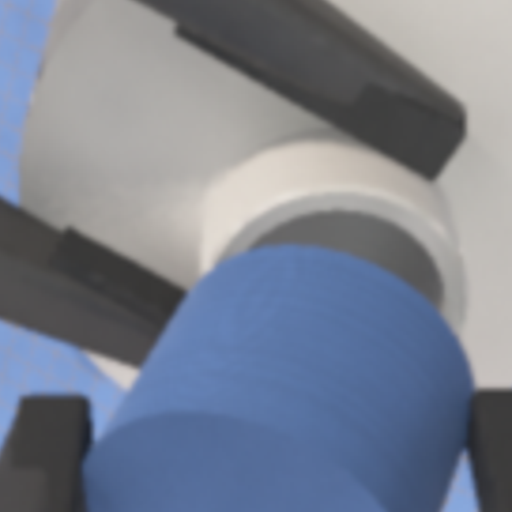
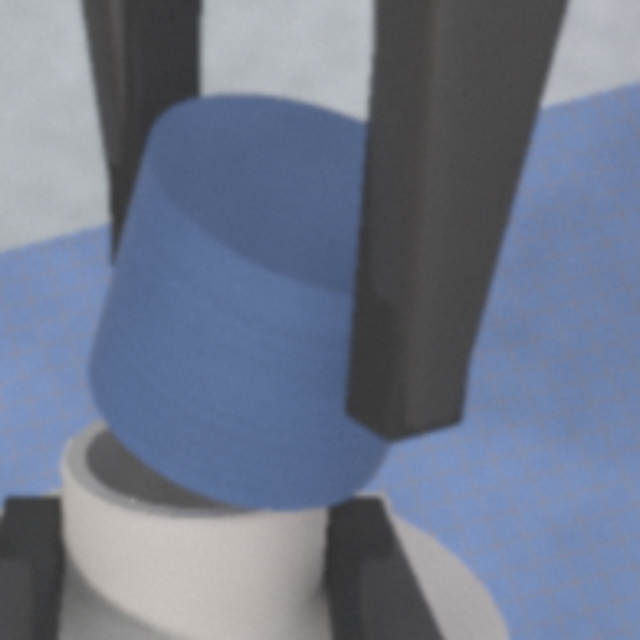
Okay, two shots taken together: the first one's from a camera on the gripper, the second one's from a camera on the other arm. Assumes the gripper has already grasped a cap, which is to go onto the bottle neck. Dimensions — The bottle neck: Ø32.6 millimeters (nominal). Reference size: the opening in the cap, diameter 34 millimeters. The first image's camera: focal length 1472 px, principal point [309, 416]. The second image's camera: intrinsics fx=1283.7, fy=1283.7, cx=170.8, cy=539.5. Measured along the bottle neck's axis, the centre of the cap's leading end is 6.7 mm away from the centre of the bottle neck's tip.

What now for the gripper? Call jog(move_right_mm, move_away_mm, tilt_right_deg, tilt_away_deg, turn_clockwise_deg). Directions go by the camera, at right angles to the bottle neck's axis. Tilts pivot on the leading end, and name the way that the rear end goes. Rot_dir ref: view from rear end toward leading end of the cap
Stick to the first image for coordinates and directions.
jog(2.0, -5.0, 20, -4, 0)
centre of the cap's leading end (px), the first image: [323, 374]
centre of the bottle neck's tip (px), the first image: [334, 307]
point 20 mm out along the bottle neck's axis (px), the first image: [344, 405]
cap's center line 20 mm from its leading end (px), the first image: [268, 488]
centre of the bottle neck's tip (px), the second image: [195, 454]
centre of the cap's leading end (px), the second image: [239, 400]
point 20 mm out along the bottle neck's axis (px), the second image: [196, 296]
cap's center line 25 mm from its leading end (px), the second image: [308, 222]
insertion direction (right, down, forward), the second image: [0.00, 0.86, 0.52]
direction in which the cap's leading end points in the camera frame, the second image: [-0.26, 0.67, 0.69]
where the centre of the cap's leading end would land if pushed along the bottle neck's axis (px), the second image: [237, 449]
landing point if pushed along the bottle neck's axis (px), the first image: [321, 343]

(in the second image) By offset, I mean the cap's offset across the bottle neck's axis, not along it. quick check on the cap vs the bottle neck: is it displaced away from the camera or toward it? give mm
away from the camera, 1.4 mm
